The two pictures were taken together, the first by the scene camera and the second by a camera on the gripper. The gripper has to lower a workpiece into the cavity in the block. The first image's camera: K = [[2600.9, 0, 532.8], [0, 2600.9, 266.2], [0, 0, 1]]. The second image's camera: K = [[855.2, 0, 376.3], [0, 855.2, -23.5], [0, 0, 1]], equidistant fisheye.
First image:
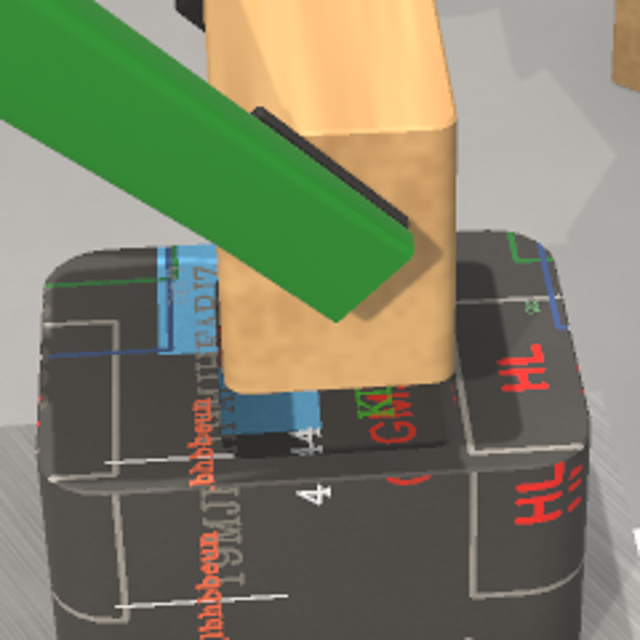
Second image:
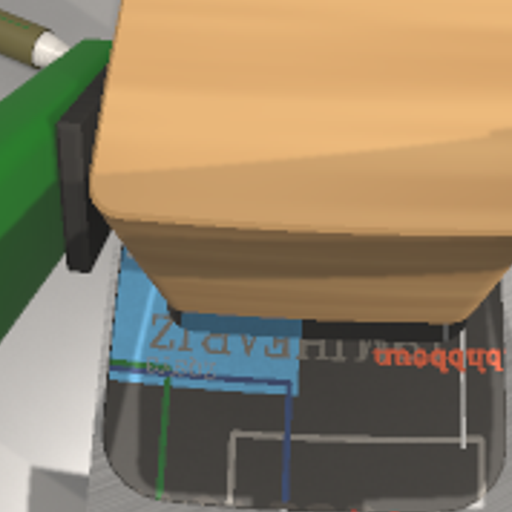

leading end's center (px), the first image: (331, 299)
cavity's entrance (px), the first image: (333, 355)
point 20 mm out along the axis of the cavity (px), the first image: (330, 239)
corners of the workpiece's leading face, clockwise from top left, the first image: (219, 222), (425, 212), (453, 382), (228, 395)
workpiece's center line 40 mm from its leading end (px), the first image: (325, 50)
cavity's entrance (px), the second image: (320, 230)
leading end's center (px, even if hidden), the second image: (322, 209)
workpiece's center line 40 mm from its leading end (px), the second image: (325, 74)
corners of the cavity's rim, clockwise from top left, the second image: (186, 121), (463, 135), (468, 342), (163, 329)
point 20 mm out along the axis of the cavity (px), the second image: (322, 184)
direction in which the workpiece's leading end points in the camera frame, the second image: [-0.07, 0.56, 0.83]
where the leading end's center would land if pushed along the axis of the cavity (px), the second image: (321, 230)
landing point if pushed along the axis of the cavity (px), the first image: (333, 356)
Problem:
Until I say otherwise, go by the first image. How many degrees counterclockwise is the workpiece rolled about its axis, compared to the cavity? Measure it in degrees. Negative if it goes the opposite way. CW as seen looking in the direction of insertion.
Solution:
0
